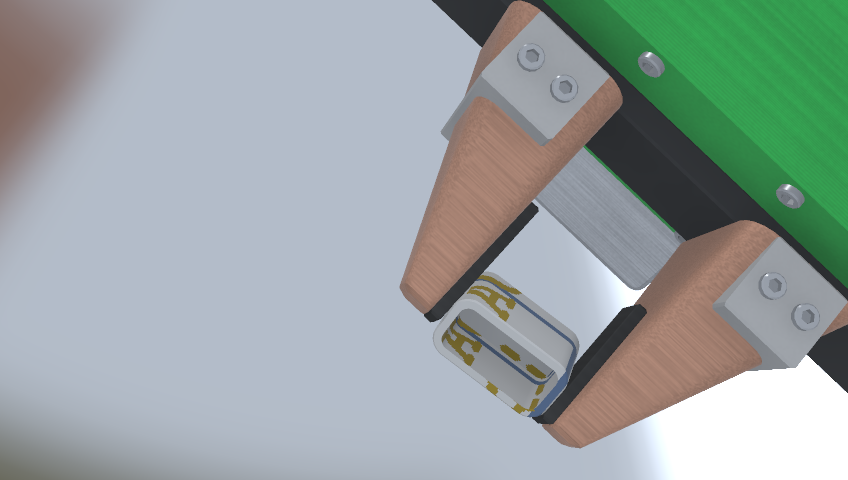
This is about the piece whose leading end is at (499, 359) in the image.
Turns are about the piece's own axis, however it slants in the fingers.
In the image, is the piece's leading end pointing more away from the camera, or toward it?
Toward
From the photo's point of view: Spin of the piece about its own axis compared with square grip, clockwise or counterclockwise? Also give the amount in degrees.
7 degrees counterclockwise
